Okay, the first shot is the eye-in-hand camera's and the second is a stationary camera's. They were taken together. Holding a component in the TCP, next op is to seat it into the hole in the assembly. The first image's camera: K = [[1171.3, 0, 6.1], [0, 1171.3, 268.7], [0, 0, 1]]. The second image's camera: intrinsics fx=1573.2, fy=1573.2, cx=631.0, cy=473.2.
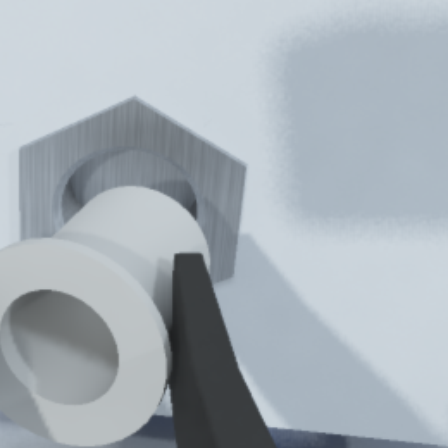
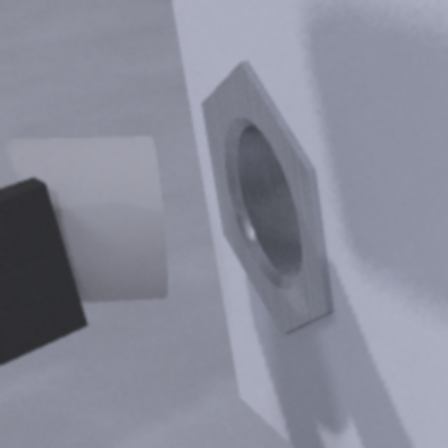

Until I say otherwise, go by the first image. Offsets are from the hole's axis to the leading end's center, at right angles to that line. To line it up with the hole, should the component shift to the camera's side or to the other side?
the other side
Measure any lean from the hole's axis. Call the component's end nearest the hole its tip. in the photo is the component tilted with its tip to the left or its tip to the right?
right
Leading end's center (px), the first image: (139, 254)
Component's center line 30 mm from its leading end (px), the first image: (63, 342)
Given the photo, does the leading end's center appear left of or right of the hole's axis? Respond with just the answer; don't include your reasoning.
Right
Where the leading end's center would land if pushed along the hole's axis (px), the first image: (147, 200)
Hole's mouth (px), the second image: (262, 205)
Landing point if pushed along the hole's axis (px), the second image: (267, 190)
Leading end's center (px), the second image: (158, 218)
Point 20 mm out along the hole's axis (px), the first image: (116, 280)
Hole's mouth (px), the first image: (128, 214)
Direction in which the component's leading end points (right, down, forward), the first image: [0.44, -0.41, 0.80]
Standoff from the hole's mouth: 16.9 mm
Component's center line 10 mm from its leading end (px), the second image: (84, 221)
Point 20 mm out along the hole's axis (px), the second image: (133, 237)
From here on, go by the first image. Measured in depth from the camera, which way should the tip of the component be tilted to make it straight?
Toward the camera
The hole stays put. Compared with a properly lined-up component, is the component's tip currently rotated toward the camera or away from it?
The tip is rotated 5° away from the camera.
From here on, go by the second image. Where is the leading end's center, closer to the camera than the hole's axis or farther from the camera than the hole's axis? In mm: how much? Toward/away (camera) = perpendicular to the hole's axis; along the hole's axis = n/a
Closer, 4.1 mm
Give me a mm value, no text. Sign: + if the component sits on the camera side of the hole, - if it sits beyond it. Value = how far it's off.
4.1
